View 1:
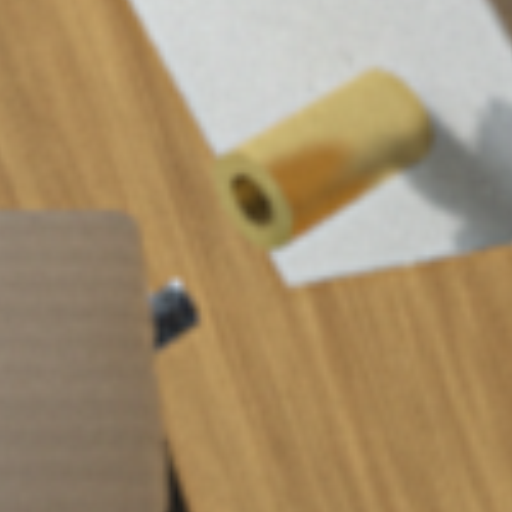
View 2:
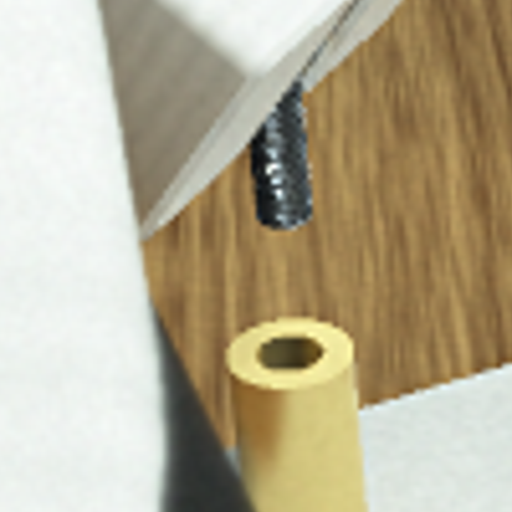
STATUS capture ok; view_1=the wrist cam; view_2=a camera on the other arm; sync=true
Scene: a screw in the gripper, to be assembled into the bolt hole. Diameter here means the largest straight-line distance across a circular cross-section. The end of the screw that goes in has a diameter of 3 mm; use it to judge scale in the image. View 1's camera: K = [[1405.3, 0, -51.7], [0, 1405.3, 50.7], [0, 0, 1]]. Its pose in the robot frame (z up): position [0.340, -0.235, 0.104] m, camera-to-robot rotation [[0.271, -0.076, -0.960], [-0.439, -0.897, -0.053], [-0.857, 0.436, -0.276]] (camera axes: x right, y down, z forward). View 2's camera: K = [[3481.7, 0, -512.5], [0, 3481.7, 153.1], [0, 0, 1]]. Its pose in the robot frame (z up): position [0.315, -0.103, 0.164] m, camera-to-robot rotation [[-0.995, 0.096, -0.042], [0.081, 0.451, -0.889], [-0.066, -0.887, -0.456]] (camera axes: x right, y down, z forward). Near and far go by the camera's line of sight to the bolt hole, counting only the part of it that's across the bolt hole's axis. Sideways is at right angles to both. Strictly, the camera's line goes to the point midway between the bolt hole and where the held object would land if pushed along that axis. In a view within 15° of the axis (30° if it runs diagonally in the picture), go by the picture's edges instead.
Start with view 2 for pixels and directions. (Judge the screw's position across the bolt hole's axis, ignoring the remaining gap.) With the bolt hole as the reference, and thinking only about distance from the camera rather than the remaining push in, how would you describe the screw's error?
Further from the camera than the target
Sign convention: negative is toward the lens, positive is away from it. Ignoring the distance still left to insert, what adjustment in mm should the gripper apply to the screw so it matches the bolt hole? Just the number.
-3.6
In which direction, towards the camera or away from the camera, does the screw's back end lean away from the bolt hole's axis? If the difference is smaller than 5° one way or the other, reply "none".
none
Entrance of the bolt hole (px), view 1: x=251, y=201
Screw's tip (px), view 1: x=184, y=304
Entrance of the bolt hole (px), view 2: x=289, y=353
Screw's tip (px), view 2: x=284, y=216
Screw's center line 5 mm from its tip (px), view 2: x=276, y=133
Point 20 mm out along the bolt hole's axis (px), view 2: x=255, y=13
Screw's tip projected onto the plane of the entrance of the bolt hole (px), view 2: x=294, y=315
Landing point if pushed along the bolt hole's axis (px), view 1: x=263, y=254
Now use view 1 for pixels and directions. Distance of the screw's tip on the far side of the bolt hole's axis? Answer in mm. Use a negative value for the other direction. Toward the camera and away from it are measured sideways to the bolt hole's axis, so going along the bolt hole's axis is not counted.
2.2
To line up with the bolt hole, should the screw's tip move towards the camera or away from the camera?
Towards
